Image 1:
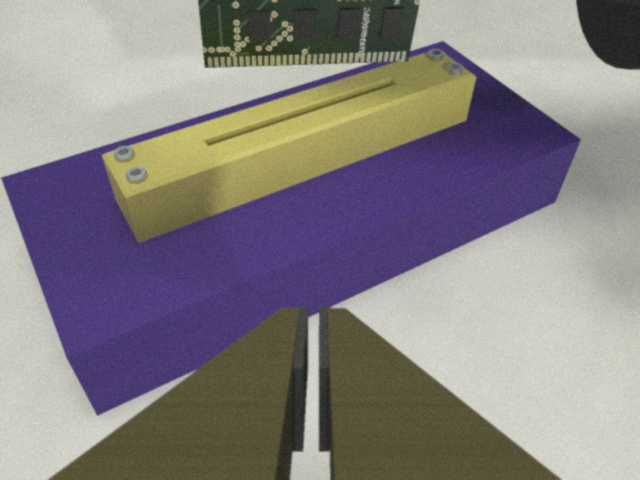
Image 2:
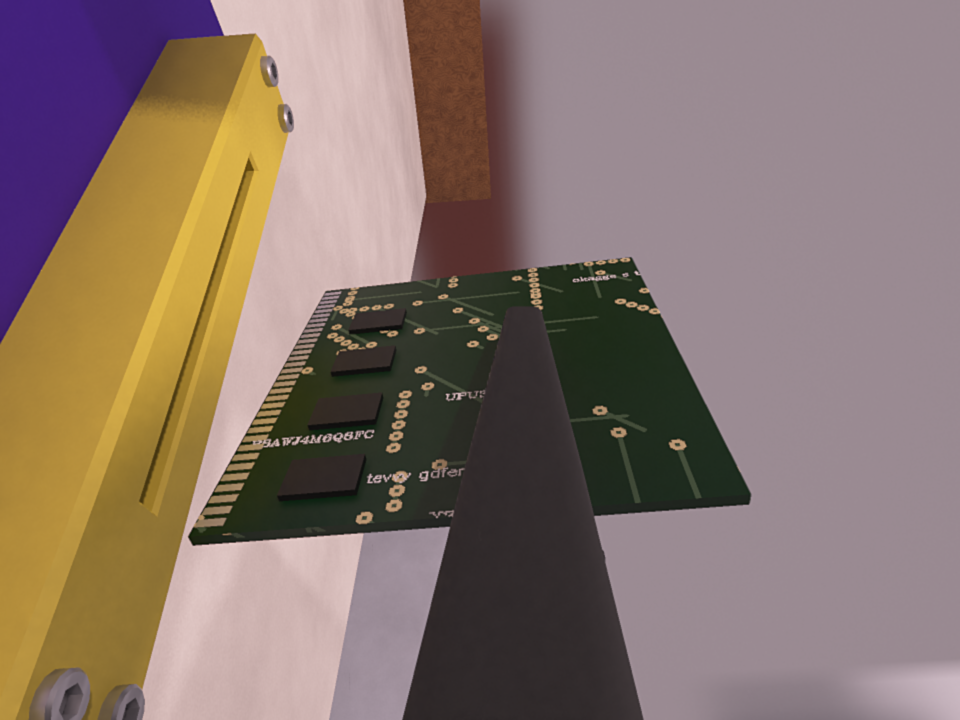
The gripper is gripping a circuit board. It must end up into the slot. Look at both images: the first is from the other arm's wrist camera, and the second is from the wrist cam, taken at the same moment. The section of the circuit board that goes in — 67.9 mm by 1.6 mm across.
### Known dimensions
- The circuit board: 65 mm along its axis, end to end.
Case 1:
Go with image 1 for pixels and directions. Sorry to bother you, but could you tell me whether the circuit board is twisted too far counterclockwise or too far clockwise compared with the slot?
Clockwise

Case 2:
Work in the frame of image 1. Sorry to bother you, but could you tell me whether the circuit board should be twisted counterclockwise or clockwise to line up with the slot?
Counterclockwise

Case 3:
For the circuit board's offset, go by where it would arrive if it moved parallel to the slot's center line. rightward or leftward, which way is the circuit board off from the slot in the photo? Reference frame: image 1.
rightward

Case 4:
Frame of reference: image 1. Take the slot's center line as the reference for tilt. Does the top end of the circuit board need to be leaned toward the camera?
No

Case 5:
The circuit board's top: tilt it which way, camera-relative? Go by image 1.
Away from the camera.

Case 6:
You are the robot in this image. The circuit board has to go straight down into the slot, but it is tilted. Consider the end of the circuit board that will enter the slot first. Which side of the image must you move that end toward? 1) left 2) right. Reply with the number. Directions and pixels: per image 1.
2

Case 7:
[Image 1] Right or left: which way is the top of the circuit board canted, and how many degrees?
Right, 2 degrees

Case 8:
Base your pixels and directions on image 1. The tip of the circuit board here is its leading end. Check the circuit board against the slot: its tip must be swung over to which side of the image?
Right

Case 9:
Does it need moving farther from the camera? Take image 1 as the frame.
No.

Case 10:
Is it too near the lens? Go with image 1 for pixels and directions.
No

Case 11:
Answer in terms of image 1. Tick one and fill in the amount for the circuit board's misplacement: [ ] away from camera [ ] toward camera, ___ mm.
Away from camera, 15.2 mm
